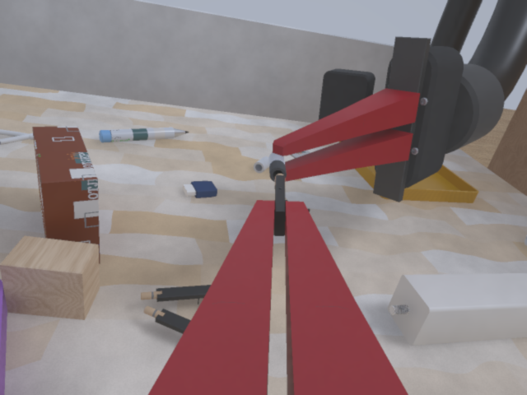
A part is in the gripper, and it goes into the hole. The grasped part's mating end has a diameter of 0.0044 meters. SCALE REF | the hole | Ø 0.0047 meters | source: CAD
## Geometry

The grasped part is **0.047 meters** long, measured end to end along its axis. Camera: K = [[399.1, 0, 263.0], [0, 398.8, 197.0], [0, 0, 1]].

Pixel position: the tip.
(280, 178)
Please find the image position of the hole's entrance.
(278, 175)
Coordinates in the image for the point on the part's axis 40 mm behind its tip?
(279, 215)
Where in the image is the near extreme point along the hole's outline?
(277, 170)
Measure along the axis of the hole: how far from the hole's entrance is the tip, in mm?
12.1 mm
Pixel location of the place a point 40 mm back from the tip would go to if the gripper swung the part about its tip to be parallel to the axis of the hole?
(284, 222)
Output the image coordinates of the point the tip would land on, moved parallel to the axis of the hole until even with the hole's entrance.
(278, 168)
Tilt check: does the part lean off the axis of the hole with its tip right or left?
right
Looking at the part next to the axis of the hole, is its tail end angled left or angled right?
left
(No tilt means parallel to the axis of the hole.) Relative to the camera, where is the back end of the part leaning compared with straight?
Toward the camera
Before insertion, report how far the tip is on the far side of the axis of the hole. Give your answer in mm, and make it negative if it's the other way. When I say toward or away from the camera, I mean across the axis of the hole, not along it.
-3.1
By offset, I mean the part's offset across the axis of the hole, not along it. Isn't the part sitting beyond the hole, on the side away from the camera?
No
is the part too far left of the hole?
no
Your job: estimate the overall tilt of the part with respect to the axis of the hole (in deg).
4°
